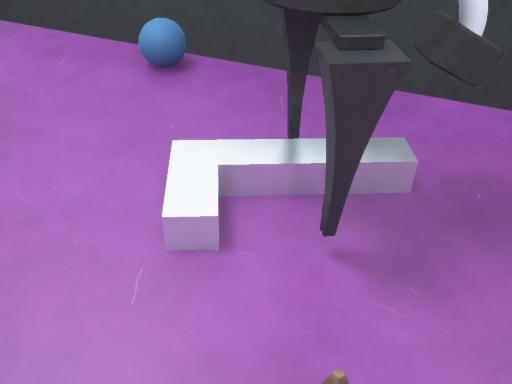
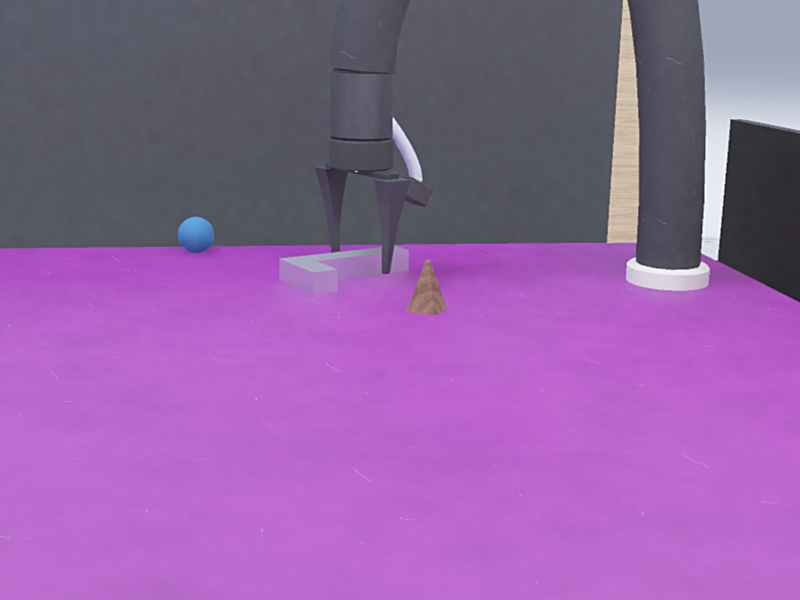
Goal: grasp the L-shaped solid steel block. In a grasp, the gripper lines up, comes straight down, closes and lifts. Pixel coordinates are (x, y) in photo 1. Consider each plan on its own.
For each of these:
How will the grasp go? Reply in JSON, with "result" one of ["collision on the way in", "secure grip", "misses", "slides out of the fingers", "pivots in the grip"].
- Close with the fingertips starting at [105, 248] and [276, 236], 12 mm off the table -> {"result": "misses"}
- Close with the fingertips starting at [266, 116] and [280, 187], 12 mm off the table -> {"result": "secure grip"}
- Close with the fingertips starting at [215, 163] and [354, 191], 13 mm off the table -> {"result": "collision on the way in"}
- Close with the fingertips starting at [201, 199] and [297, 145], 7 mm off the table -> {"result": "collision on the way in"}
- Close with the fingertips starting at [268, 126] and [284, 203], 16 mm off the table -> {"result": "secure grip"}
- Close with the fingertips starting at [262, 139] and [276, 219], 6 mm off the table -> {"result": "secure grip"}
